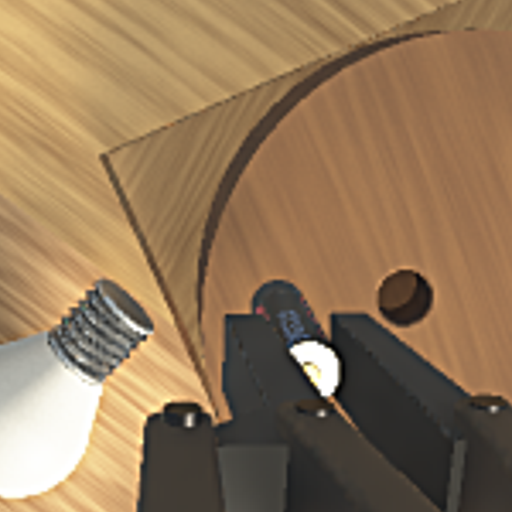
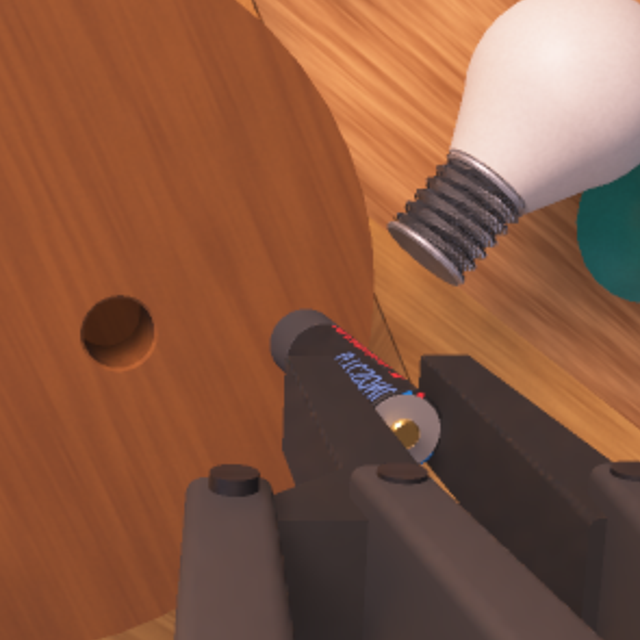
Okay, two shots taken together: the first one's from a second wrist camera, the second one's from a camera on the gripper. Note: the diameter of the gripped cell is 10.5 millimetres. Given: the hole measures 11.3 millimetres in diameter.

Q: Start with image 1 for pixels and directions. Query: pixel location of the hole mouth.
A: (404, 297)
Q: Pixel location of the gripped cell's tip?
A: (277, 306)
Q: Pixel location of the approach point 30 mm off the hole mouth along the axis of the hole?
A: (440, 335)
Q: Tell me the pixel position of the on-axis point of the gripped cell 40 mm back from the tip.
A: (304, 365)
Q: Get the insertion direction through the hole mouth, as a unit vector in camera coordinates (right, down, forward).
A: [0.09, -0.24, 0.97]
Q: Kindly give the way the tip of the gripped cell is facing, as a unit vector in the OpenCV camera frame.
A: [0.09, -0.24, 0.97]
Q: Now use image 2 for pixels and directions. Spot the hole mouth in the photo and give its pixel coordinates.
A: (119, 333)
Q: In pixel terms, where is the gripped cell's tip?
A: (303, 342)
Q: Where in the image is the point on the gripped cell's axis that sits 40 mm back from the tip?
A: (391, 422)
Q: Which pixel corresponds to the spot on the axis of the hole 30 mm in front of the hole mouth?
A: (151, 387)
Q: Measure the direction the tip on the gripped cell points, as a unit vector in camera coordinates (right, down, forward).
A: [-0.11, -0.26, 0.96]
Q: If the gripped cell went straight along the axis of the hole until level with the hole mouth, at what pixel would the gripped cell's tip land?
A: (287, 327)
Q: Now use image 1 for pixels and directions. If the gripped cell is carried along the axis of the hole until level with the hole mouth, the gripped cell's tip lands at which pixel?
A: (272, 295)
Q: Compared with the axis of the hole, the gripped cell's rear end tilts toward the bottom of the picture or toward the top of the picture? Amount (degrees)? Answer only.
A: 0°
